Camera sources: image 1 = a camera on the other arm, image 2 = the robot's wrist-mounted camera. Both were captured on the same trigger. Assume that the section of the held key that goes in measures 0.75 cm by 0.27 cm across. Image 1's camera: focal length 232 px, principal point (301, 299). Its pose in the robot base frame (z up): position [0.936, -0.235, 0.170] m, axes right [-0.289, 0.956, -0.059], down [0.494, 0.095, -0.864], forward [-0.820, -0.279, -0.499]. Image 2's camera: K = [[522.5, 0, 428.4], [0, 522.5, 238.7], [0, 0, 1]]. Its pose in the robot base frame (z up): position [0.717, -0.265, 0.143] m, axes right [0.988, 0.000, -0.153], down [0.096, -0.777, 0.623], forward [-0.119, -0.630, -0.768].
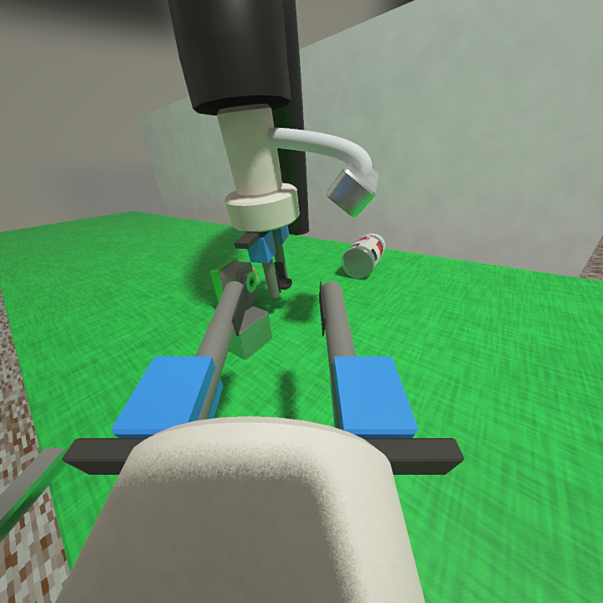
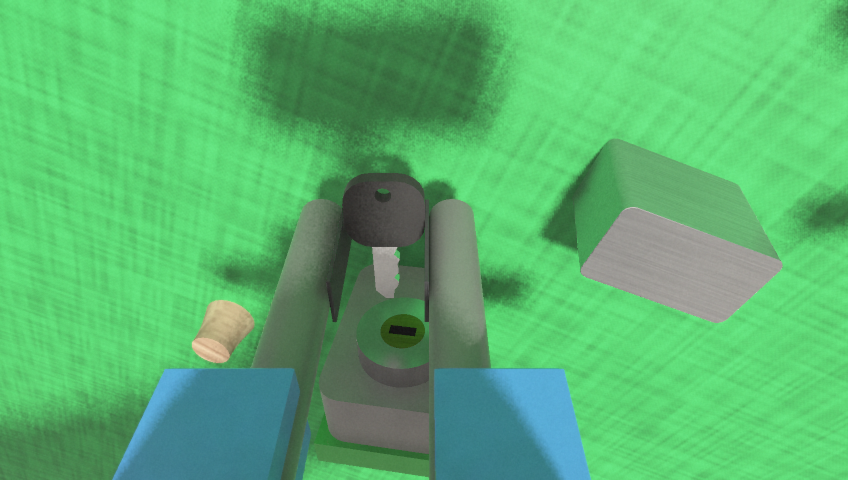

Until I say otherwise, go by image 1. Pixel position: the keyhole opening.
(251, 282)
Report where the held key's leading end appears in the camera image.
(263, 282)
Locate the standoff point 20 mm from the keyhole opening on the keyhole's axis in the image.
(265, 283)
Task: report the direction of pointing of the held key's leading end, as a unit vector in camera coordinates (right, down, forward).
[-0.96, -0.10, 0.28]
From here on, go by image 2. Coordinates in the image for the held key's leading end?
(390, 294)
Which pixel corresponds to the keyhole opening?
(402, 330)
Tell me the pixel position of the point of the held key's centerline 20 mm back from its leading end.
(386, 239)
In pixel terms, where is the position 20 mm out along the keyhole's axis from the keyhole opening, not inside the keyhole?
(400, 282)
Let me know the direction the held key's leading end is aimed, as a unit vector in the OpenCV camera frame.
[0.00, 0.78, 0.63]
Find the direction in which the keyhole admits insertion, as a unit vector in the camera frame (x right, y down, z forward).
[0.00, 0.78, 0.63]
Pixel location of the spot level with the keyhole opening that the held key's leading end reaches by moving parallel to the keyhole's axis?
(392, 329)
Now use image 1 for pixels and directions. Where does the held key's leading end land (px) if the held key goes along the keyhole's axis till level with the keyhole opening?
(252, 281)
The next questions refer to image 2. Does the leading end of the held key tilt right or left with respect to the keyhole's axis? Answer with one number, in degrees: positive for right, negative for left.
0
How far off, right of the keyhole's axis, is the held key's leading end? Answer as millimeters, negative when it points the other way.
-3
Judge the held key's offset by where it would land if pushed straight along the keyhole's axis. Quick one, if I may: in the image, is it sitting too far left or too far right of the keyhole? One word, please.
left
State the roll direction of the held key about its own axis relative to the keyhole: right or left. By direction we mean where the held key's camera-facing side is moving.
Right
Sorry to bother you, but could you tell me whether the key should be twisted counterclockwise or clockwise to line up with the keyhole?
Clockwise
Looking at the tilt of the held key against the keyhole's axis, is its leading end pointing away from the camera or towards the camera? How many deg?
0 degrees
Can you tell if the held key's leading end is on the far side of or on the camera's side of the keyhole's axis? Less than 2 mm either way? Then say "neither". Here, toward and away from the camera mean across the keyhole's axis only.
neither
